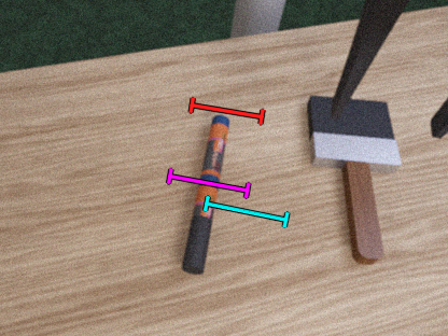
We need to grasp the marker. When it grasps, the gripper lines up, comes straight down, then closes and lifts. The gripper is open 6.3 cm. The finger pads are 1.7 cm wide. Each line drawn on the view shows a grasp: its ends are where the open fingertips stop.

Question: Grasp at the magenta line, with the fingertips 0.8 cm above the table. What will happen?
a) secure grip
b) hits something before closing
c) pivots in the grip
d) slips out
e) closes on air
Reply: a
